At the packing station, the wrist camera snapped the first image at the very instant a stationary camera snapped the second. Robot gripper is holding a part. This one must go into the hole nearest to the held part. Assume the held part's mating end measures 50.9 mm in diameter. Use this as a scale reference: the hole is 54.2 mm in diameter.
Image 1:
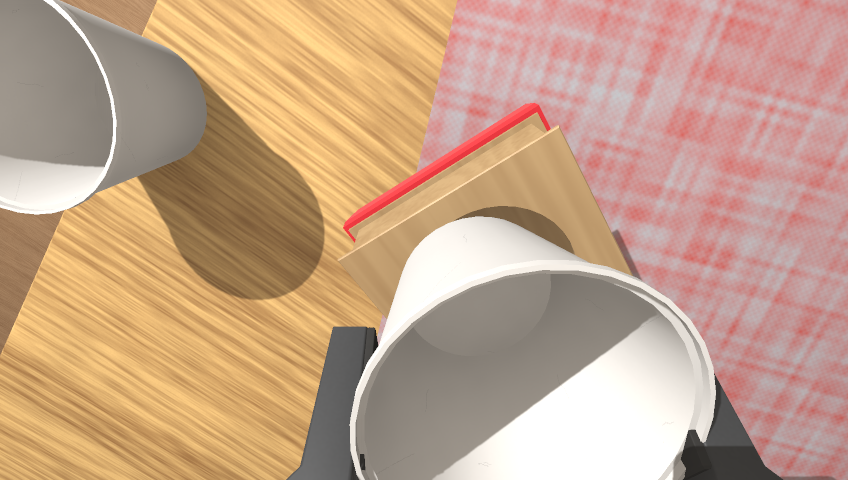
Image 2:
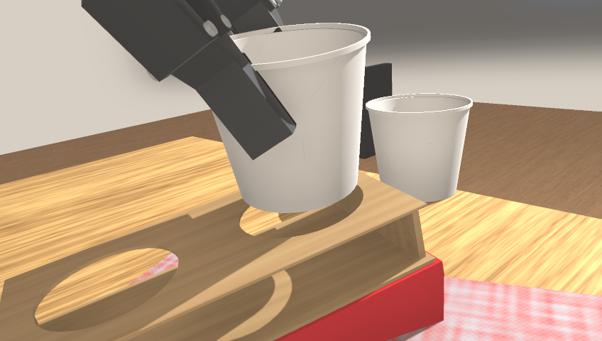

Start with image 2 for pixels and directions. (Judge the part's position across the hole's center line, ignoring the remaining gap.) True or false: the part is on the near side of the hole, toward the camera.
False

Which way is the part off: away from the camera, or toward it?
away

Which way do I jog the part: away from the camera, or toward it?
toward

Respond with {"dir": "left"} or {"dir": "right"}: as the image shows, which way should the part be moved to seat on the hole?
{"dir": "left"}

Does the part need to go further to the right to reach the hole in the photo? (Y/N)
N

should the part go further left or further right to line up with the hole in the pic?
further left

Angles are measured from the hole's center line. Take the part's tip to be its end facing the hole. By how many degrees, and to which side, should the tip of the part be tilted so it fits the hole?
5.5° to the right

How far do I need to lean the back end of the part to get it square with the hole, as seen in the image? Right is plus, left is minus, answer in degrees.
-5.5°

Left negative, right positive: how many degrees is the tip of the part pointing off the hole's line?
-5.5°

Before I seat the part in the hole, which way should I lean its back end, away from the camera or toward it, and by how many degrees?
Away from the camera, by 4.3 degrees.

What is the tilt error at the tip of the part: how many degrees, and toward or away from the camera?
4.3° away from the camera

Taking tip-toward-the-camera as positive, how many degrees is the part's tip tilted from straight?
-4.3 degrees
